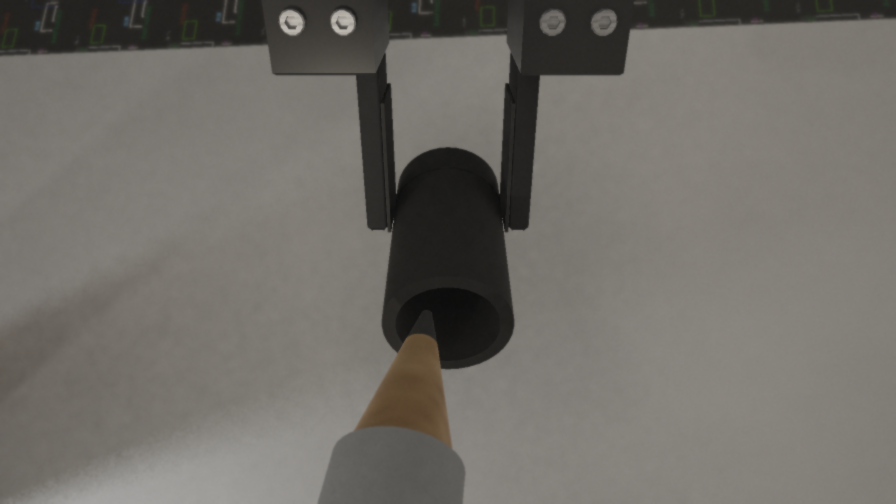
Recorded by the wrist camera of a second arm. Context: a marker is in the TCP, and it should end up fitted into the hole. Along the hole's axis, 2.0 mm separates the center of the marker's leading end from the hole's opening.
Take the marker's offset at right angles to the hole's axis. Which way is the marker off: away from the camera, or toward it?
toward

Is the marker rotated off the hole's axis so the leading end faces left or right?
Right
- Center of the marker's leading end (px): [426, 313]
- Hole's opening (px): [447, 326]
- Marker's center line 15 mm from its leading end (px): [413, 386]
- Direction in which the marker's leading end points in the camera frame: [0.11, -0.63, 0.77]
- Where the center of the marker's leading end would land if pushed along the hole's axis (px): [427, 305]
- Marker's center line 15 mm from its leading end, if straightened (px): [424, 386]
